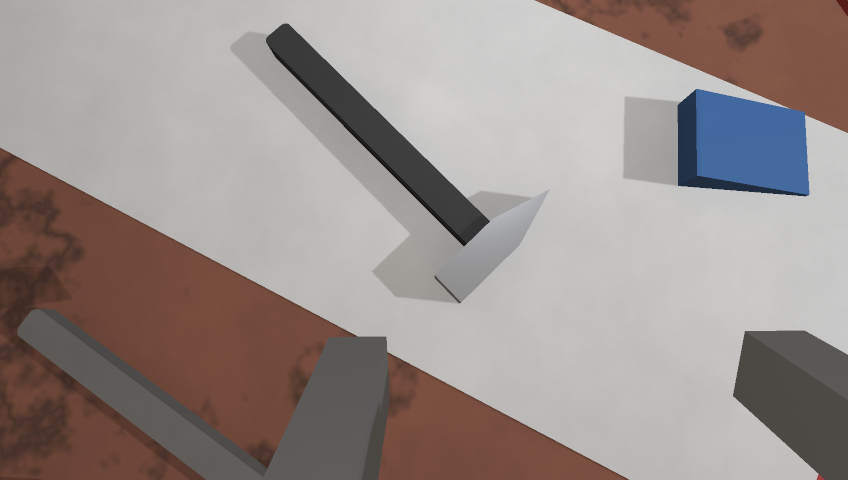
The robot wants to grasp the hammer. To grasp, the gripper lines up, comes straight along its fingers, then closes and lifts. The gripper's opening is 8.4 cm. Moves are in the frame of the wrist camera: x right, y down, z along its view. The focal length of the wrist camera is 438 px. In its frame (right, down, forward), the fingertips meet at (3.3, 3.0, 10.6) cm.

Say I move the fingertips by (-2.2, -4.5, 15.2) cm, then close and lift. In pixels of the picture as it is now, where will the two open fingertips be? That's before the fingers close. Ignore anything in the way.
(372, 216) and (515, 213)

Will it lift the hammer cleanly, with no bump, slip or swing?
No
